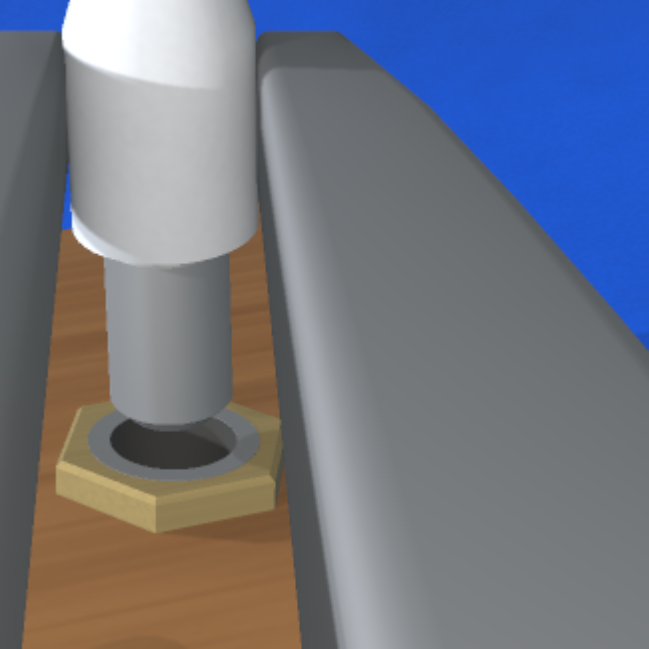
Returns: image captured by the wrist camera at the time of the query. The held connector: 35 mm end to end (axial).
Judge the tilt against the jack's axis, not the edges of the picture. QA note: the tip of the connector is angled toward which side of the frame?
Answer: Right
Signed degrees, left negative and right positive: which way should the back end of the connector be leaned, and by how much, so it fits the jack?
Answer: +2°
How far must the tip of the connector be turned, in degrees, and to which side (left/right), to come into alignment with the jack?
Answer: 2 degrees, left
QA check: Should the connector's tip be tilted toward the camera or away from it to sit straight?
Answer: The tip should be tilted 3° toward the camera.
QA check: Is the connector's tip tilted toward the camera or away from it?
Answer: The tip is tilted 3° away from the camera.
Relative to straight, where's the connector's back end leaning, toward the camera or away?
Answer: It's leaning toward the camera.
